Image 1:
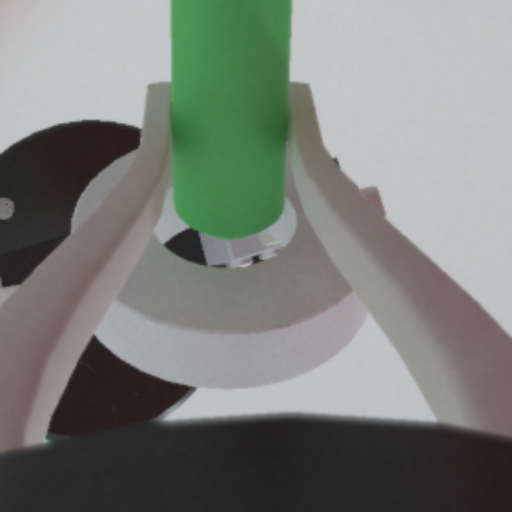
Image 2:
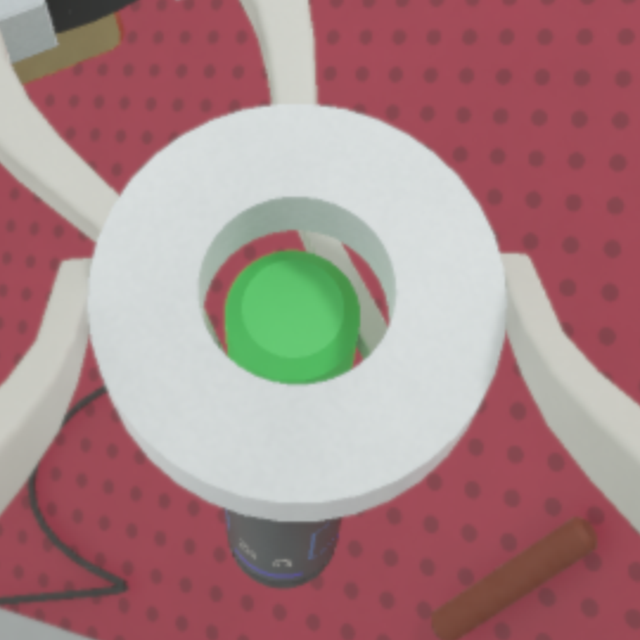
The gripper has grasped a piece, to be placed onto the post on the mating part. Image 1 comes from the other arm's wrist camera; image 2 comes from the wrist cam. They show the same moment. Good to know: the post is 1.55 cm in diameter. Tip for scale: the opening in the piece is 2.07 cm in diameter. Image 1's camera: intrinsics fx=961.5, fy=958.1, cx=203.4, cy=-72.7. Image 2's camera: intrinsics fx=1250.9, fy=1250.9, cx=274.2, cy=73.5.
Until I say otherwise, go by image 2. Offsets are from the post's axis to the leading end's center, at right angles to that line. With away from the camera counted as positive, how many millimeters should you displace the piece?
1.9 mm
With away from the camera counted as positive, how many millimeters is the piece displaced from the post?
-1.9 mm
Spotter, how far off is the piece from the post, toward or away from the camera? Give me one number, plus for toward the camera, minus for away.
+1.9 mm
